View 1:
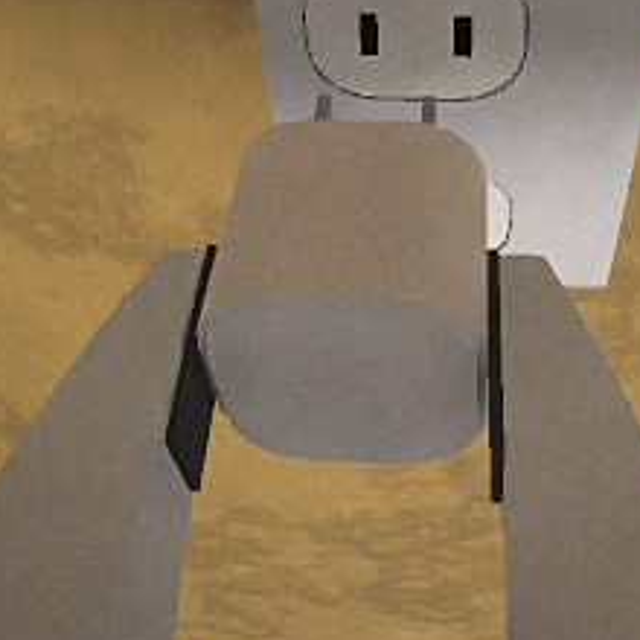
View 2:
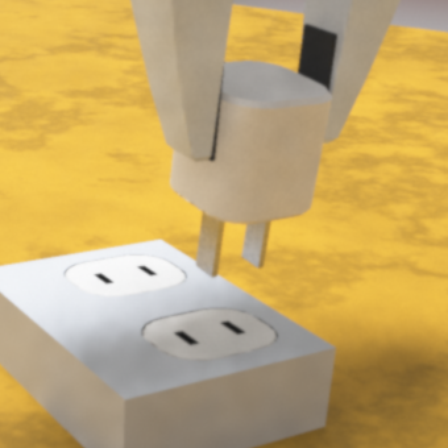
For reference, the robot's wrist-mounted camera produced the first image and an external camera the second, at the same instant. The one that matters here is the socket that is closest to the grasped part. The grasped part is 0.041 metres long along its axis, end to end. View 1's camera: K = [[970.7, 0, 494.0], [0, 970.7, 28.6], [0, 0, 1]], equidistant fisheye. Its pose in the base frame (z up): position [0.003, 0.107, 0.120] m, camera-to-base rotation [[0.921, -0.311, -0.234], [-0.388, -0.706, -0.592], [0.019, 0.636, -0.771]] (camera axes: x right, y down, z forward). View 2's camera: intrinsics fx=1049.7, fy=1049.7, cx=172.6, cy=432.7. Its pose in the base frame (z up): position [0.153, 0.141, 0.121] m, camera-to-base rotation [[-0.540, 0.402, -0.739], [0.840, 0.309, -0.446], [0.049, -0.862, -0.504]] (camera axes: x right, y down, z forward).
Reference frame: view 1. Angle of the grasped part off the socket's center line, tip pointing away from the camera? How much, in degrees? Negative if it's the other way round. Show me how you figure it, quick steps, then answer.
If it were straight, the grasped part would be seen about 45° from end-on
It's seen about 40° from end-on
Its tail end leans 45 - 40 = 5° nearer to the camera, so its tip points further from the camera
Final answer: 5
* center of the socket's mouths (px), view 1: (415, 35)
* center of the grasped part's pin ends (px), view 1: (378, 113)
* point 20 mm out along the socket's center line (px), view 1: (408, 143)
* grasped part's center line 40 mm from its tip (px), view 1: (346, 385)
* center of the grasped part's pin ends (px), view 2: (229, 267)
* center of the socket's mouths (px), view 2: (209, 332)
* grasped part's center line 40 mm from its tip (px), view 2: (256, 86)
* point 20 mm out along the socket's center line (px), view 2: (215, 249)
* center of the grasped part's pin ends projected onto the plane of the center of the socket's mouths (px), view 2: (224, 329)
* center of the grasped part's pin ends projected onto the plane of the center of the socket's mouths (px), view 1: (386, 34)
